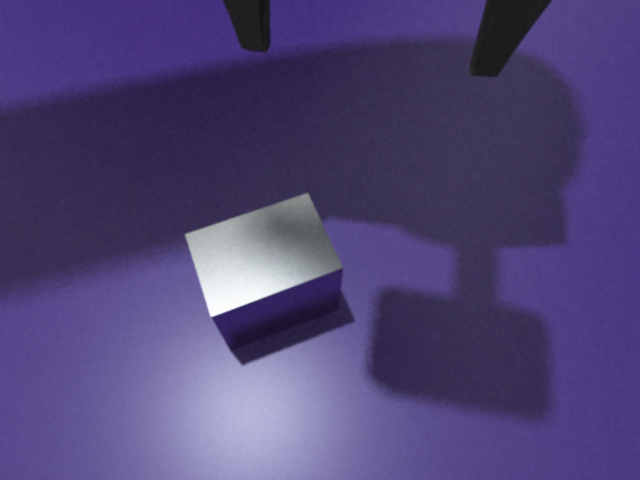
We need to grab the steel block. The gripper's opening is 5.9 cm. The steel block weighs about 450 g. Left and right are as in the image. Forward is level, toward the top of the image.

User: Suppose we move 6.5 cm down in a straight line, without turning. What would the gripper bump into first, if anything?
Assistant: Nothing
